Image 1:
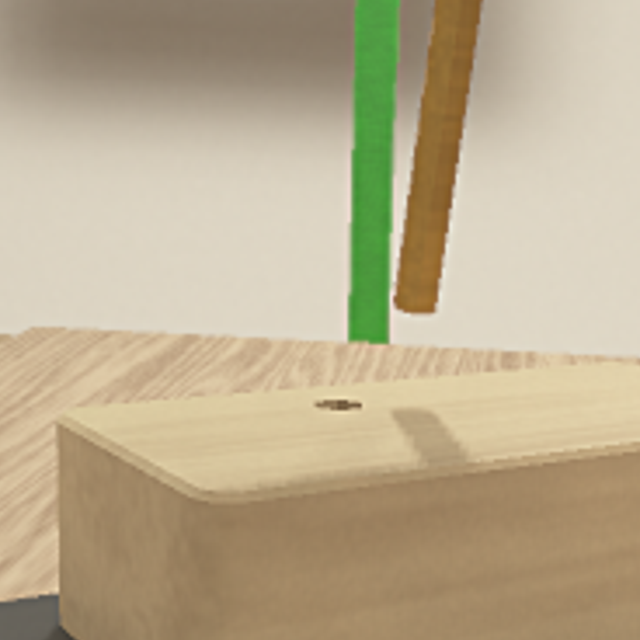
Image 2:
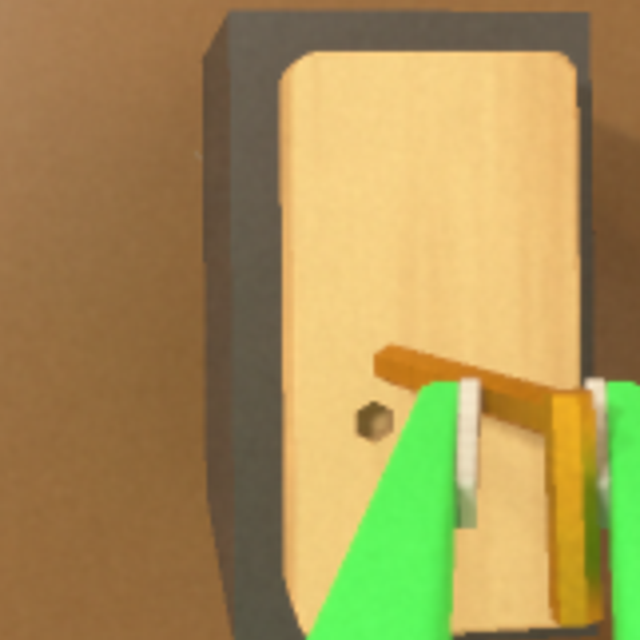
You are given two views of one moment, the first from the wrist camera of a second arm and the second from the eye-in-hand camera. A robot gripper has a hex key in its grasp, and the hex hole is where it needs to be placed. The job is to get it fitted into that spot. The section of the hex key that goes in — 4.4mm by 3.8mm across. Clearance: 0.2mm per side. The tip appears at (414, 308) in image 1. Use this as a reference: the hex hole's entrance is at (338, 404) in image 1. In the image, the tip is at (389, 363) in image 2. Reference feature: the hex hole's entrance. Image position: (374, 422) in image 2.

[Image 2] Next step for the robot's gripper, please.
Tilt the hex key's rear end 11 degrees left, pivoting on its tip. Shift the hex key 1 mm left and 7 mm toward the bottom of the picture. Then slide it straight in.
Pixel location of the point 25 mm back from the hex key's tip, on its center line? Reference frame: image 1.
(454, 29)
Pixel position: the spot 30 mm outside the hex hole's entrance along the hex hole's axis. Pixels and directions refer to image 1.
(346, 60)
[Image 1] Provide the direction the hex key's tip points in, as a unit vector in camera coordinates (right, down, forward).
[-0.16, 0.91, 0.38]
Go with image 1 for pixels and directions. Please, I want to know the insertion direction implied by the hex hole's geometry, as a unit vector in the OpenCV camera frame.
[-0.05, 0.97, 0.23]
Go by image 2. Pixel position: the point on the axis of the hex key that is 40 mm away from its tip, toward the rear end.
(535, 407)
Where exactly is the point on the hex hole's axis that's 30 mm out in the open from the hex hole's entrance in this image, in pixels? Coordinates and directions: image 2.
(411, 464)
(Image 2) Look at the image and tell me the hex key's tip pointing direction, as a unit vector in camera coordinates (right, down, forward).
[-0.38, 0.02, 0.92]
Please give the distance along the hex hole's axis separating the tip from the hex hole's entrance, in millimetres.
8 mm
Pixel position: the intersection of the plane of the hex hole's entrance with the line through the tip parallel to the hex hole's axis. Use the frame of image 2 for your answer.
(380, 355)
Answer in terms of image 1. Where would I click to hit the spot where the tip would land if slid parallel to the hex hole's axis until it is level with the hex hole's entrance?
(410, 400)
